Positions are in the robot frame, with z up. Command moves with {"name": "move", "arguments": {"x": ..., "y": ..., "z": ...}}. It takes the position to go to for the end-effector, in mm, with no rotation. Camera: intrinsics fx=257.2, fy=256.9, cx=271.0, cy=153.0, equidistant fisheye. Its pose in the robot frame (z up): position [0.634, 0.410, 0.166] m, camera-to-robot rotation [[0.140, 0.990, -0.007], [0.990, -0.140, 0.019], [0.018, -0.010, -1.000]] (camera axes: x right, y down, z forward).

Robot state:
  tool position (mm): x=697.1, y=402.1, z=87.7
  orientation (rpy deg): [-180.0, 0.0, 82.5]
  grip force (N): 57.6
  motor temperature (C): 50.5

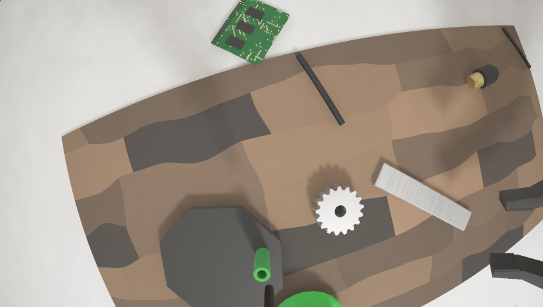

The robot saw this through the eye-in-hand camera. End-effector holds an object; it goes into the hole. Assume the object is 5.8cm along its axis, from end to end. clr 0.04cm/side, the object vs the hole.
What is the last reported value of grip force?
57.6 N
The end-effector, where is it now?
x=697.1, y=402.1, z=87.7
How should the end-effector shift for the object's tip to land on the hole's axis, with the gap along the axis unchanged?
{"name": "move", "arguments": {"x": 697.2, "y": 398.1, "z": 87.7}}
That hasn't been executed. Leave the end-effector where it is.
{"name": "move", "arguments": {"x": 697.1, "y": 402.1, "z": 87.7}}
